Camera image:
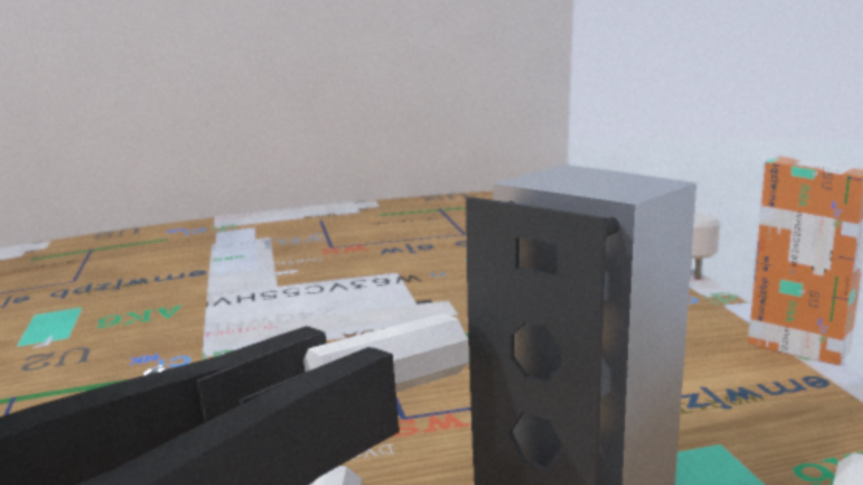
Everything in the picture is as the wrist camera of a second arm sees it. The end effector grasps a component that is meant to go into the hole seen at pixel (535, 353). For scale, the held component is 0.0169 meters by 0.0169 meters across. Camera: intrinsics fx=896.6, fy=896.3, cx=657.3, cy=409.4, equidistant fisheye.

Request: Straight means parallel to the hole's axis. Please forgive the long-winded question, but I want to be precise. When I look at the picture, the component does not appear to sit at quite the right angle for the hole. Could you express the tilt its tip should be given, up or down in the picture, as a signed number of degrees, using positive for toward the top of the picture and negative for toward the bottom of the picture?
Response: +10°
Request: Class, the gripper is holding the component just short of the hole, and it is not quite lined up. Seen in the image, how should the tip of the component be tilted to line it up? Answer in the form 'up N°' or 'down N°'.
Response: up 10°
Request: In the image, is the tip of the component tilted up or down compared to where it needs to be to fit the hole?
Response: down
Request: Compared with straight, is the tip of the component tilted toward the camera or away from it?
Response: The tip is tilted 14° toward the camera.
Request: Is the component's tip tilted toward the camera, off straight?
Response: Yes.
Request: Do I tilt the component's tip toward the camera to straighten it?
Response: No.
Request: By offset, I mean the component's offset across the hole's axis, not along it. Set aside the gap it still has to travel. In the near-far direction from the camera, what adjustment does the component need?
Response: Move it nearer the camera.
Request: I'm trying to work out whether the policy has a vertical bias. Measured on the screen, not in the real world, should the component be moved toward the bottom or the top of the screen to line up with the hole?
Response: Bottom
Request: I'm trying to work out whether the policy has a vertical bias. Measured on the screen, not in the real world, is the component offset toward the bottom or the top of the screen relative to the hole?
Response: Top
